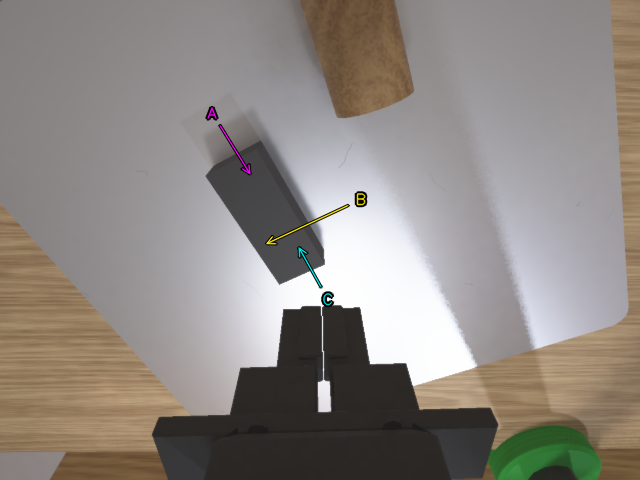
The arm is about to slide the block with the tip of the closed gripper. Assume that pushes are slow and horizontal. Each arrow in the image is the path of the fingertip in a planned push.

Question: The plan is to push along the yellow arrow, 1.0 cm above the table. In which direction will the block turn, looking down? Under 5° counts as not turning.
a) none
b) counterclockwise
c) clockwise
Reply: c
